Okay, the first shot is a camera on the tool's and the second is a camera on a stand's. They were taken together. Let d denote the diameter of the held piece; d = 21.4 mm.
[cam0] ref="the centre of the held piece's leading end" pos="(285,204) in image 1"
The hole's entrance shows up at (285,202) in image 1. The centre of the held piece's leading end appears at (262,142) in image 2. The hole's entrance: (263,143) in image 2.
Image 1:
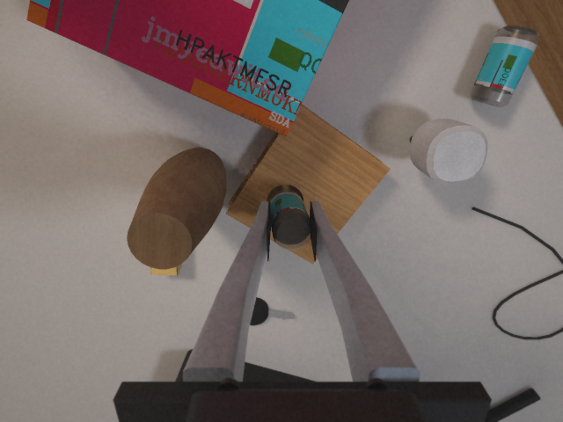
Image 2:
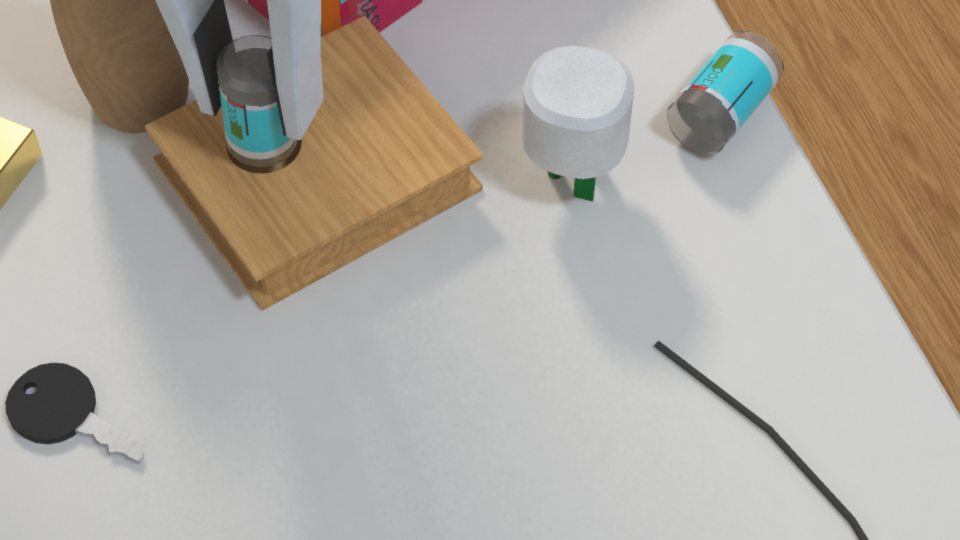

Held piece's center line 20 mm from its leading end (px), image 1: (289,218)
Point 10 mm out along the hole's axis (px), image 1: (286,208)
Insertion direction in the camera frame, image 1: [-0.05, -0.39, 0.92]
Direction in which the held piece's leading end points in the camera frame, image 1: [-0.09, -0.39, 0.91]
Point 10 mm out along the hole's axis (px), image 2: (260,122)
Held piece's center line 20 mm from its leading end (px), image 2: (258,101)
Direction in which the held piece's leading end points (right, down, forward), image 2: [-0.04, 0.54, 0.84]
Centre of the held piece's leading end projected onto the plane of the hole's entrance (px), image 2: (262,145)
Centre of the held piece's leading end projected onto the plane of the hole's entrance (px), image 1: (285,203)
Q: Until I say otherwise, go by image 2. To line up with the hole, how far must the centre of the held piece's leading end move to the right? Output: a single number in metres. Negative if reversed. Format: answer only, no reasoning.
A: 0.0005
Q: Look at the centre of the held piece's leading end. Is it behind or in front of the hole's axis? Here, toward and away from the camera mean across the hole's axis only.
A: In front
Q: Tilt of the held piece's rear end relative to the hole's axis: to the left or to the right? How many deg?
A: Right, 2°
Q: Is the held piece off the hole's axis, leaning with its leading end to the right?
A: No
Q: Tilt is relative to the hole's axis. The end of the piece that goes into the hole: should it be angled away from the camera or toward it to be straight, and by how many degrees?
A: Toward the camera, 2°
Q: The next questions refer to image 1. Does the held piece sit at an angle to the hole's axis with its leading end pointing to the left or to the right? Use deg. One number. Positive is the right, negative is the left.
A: -3
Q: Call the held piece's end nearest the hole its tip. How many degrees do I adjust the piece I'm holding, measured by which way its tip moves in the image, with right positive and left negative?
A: 3°
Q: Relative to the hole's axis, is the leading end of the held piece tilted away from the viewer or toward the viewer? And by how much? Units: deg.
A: 0°
